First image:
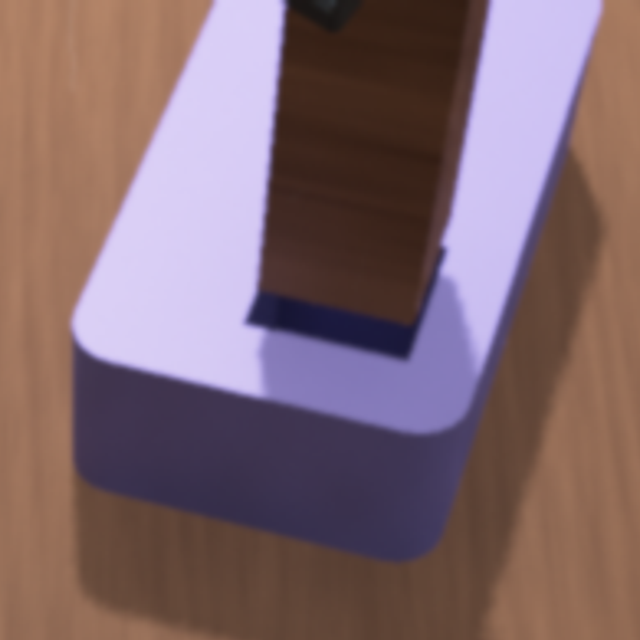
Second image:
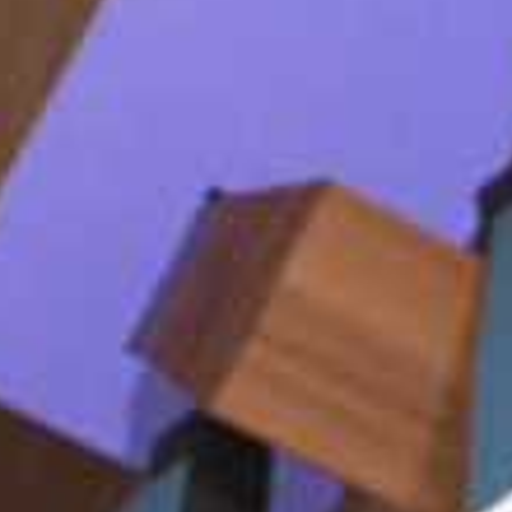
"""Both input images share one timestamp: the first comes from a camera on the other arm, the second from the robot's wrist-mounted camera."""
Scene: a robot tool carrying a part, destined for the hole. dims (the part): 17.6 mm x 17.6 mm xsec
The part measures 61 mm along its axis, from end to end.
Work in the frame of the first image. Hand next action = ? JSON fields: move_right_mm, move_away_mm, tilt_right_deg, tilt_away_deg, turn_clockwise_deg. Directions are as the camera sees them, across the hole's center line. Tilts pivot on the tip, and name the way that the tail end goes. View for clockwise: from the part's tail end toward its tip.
{"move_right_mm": -0.4, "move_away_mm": 0.2, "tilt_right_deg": 0, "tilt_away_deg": 0, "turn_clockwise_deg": 0}

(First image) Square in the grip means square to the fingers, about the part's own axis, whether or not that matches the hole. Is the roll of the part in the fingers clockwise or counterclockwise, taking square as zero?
counterclockwise

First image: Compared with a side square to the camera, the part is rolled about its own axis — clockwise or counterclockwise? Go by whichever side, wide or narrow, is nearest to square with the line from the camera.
clockwise
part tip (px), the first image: [354, 254]
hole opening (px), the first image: [346, 285]
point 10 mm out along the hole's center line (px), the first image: [356, 215]
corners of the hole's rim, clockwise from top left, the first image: [288, 211], [448, 247], [408, 363], [242, 324]
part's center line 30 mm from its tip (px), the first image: [387, 21]
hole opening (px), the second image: [249, 309]
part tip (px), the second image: [259, 314]
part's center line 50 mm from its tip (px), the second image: [354, 344]
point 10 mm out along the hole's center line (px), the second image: [263, 313]
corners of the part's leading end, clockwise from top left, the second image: [222, 194], [376, 276], [295, 433], [138, 353]
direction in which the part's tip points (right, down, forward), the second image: [-0.22, 0.02, 0.97]
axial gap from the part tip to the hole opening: 4.7 mm
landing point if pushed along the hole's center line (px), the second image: [252, 312]
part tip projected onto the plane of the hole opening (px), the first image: [350, 287]
